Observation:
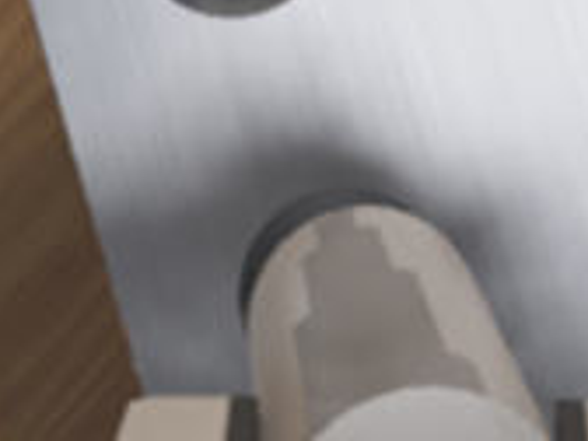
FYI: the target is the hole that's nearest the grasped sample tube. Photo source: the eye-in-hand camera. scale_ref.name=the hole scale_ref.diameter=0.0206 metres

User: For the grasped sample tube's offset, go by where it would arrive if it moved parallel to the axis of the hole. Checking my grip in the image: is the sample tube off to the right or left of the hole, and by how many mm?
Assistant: Right, 1.7 mm
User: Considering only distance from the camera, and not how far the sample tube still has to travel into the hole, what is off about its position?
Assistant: It is too close to the camera
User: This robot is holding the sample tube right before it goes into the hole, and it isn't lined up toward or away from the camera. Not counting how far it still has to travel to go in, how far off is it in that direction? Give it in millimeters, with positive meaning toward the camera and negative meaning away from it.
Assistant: +3.7 mm
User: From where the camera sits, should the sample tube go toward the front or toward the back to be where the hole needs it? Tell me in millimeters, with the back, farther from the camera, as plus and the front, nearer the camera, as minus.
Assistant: +3.7 mm
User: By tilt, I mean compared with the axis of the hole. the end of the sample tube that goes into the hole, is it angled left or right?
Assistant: left
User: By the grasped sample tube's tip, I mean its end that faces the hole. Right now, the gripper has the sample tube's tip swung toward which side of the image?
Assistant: Left
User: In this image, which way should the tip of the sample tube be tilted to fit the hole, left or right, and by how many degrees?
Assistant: Right, 4 degrees
